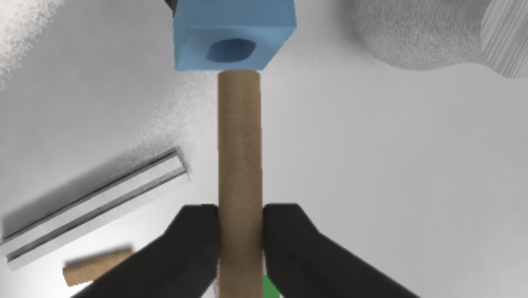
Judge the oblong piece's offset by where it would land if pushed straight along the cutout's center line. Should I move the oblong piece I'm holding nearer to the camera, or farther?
I should move it farther.

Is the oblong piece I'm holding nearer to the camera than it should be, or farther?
It's nearer than it should be.

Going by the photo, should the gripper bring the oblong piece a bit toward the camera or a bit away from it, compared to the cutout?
A bit away from the camera, 4.5 mm.

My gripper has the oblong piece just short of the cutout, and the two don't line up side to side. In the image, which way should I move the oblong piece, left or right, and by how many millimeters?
Left, 1.5 mm

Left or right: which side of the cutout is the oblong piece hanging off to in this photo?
right

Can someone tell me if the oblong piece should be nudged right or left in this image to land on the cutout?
It should be nudged left.

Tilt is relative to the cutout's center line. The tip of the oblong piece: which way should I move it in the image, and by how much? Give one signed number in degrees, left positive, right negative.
3°

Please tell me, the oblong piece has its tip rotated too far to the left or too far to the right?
Too far to the right.
